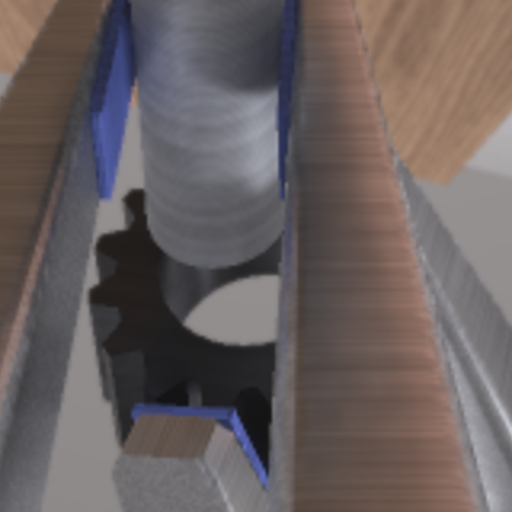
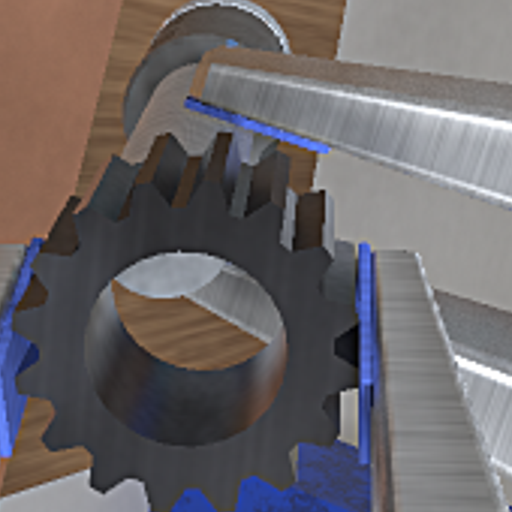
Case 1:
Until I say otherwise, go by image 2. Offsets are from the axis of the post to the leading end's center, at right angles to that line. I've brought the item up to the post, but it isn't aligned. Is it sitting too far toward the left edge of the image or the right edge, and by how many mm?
The right edge, 5 mm
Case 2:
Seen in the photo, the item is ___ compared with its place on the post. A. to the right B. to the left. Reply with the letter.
A
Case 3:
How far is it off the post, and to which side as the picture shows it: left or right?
5 mm to the right
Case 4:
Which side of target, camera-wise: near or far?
Far.
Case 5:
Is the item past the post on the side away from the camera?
Yes
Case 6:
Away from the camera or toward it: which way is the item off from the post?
away
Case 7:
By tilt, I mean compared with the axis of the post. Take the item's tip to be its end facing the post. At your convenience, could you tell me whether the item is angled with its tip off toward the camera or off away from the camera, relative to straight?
Toward
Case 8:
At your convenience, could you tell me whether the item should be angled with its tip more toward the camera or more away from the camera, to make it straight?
Away
